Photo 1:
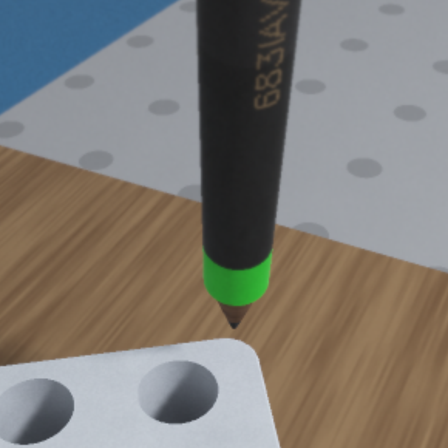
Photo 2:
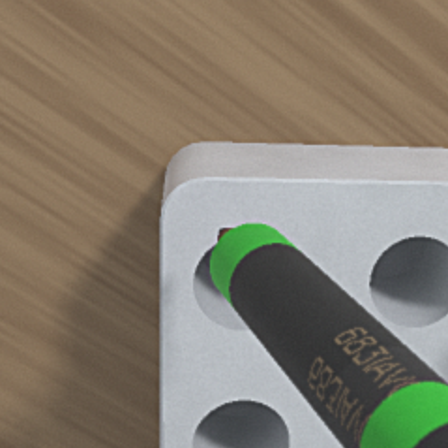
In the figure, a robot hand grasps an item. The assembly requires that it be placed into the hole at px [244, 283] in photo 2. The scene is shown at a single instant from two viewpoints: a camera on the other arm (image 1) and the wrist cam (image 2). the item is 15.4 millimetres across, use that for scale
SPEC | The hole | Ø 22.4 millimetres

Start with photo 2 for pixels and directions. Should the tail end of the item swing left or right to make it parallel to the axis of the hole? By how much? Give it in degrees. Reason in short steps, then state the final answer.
Leading end at [222, 231]
50 mm back along its center line: [299, 313]
If it were straight, that would be at [229, 318]
The difference has a component of 69.7 px right
At about 6.34 px/mm, that's 69.7 / 6.34 = 11.0 mm
Its tail end leans asin(11.0 / 50) = 13° that way, so its leading end points left
=> left, 13 deg

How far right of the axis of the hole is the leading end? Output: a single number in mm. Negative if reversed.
-3.4

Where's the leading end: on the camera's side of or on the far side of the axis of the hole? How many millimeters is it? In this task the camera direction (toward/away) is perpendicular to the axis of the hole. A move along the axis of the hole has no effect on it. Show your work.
Photo 2: leading end at [222, 231], hole at [244, 283]
Photo 1: leading end at [234, 326], hole at [177, 391]
Let g be the gap along the axis, d the offset away from photo 2's camera, and s the offset to the right in photo 2
s ≈ -3.4 mm
In photo 2 it looks -11.0 mm out along the axis: 0.32 g + 0.95 d + 0.02 s = -11.0
In photo 1 it looks 15.0 mm out along the axis: 0.63 g - 0.1 d - 0.77 s = 15.0
Solving: g = 16.9 mm, d = -17.2 mm
=> camera's side, 17.2 mm

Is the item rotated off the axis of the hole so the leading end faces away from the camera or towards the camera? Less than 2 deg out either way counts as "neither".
neither
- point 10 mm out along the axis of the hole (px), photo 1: [174, 367]
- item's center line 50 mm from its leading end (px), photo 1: [239, 194]
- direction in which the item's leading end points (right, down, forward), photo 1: [-0.02, 0.47, 0.88]
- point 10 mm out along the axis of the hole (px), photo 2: [246, 298]
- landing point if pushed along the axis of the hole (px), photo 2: [220, 210]
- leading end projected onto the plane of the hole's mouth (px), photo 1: [234, 368]

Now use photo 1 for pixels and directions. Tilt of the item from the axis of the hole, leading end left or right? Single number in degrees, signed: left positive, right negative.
1

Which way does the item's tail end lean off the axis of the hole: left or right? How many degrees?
right, 1 deg

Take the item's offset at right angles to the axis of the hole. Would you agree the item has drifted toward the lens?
No

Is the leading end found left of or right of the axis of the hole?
right

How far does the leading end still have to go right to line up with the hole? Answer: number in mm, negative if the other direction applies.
-16.3
